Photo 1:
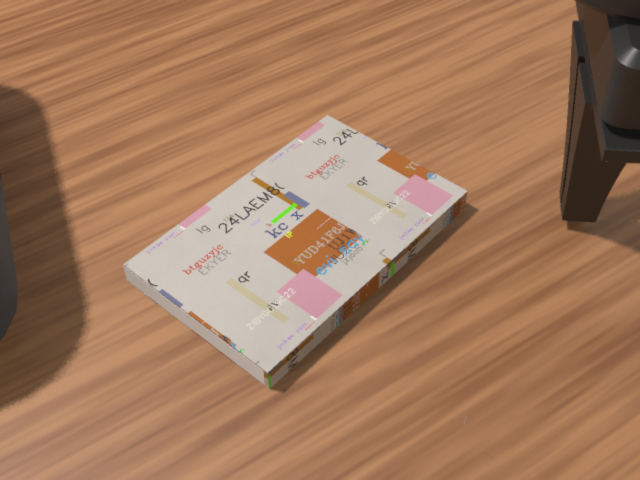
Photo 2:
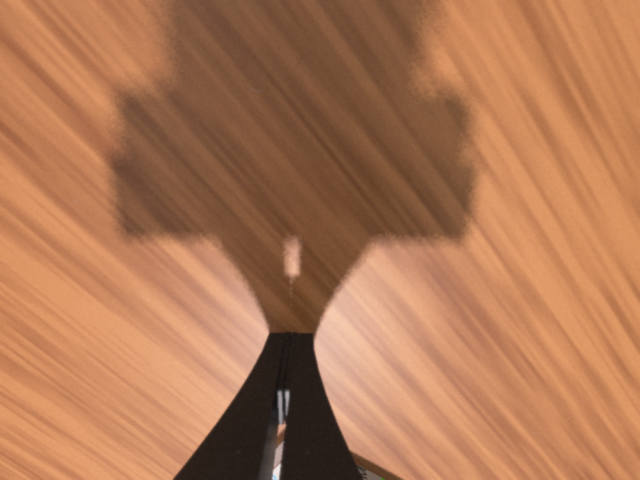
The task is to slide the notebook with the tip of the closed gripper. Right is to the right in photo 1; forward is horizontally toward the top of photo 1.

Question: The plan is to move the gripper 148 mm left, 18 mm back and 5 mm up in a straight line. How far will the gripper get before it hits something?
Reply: About 43 mm
